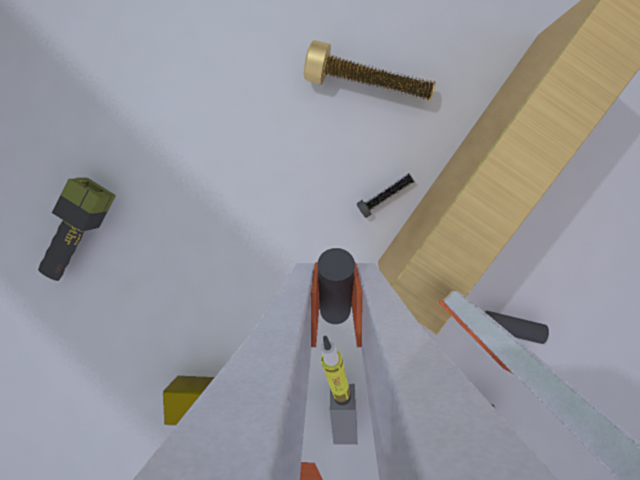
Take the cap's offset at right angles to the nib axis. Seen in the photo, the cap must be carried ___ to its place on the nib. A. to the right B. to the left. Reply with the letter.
B
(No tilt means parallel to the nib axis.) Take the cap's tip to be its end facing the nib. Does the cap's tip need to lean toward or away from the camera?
It needs to lean toward the camera.
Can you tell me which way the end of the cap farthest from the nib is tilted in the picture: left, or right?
Right
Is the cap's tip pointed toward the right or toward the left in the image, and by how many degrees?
Toward the left, 5.1°
